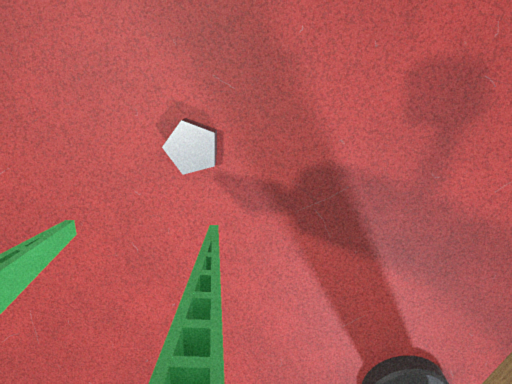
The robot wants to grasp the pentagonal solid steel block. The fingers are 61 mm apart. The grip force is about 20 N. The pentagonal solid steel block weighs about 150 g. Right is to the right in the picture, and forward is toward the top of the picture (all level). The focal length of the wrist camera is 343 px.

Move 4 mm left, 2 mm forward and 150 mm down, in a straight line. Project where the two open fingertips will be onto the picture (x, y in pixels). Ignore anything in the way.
[158, 148] and [229, 151]

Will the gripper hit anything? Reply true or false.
true

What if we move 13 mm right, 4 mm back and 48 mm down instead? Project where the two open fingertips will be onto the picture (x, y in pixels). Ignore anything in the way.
[139, 197] and [243, 201]
